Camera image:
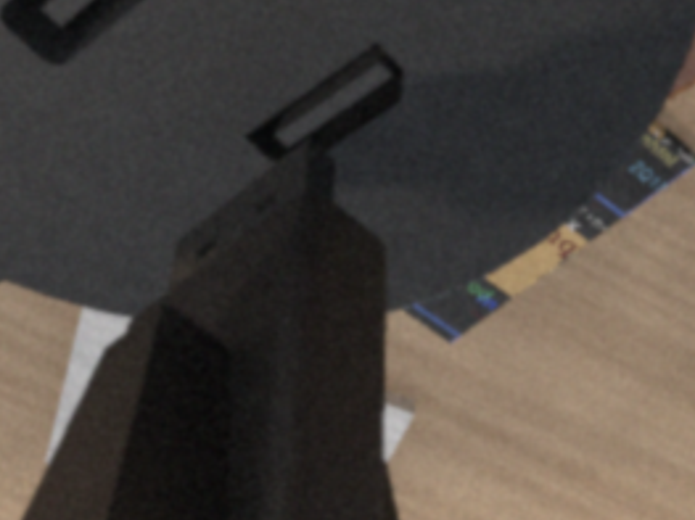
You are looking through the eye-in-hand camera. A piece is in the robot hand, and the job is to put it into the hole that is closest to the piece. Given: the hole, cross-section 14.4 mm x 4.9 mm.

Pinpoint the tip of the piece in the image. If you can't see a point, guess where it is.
(263, 206)
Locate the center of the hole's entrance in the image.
(330, 112)
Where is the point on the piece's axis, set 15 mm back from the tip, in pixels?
(246, 351)
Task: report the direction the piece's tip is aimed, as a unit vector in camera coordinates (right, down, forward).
[0.00, -0.70, 0.71]
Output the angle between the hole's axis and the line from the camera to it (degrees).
39°
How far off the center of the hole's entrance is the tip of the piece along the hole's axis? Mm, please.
7.1 mm
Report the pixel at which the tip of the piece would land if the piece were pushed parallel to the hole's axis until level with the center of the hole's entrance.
(284, 146)
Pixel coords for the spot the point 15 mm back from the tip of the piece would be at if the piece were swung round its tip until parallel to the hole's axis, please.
(211, 354)
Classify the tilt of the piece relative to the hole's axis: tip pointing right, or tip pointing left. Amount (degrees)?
left, 8°
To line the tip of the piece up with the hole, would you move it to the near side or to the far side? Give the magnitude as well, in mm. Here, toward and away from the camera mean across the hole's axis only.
near side, 4.6 mm
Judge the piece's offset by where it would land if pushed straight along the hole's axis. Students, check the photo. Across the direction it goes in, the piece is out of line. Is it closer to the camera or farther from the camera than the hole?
Farther
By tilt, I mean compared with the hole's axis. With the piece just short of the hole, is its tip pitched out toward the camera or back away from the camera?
Back away from the camera
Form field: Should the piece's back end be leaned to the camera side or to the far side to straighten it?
The back end should be leaned 4° to the far side.
